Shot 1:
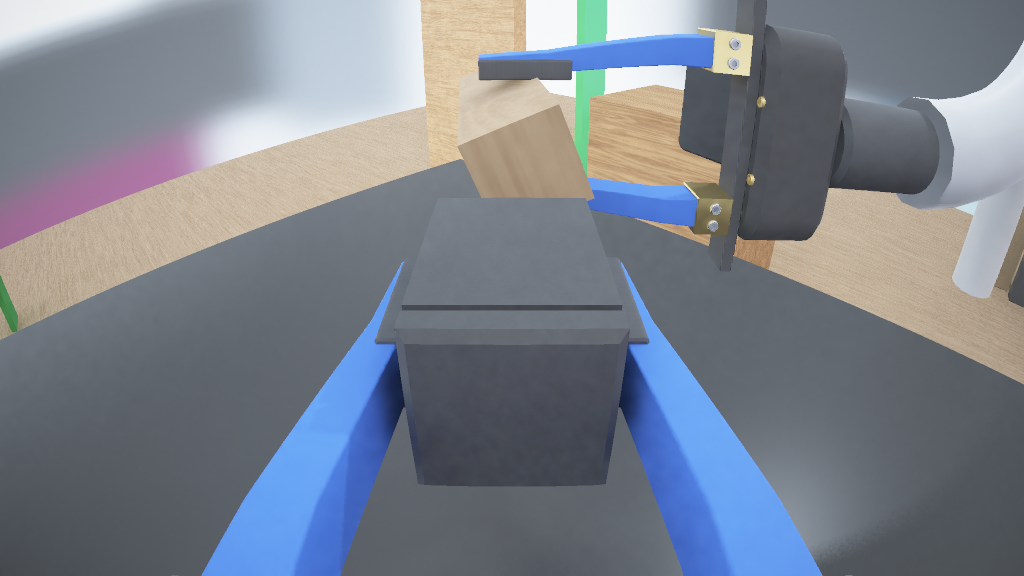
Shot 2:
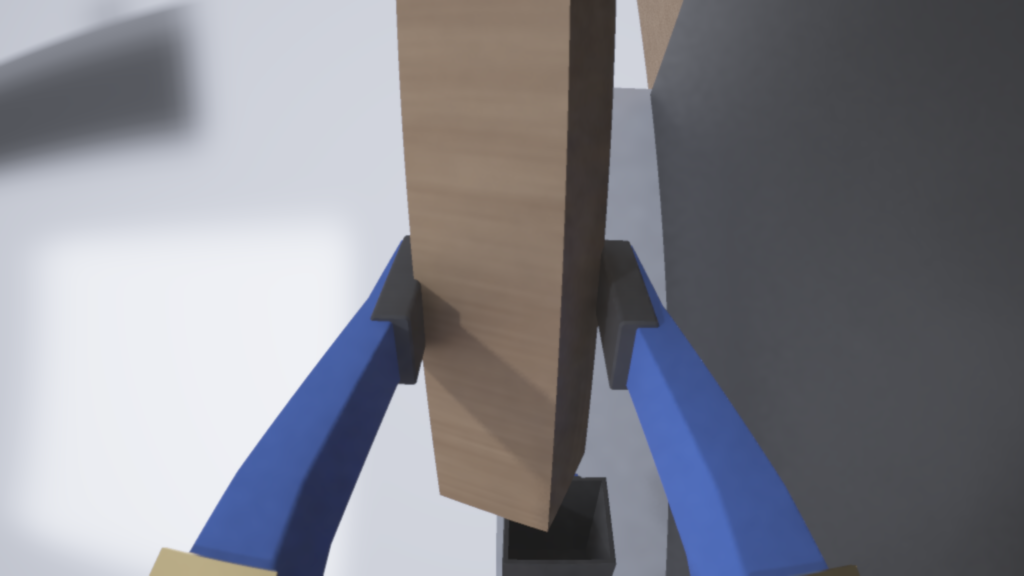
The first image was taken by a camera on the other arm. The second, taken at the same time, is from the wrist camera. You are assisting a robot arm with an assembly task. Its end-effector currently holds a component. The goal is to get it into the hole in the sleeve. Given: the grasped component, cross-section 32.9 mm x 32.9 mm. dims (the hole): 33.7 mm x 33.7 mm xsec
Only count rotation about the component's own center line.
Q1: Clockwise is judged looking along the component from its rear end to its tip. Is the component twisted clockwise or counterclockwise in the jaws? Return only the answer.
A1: Clockwise
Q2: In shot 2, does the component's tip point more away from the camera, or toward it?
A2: Away
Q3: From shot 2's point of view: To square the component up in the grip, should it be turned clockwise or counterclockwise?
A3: Counterclockwise
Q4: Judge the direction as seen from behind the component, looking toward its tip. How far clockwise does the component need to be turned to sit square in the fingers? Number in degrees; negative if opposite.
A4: -22
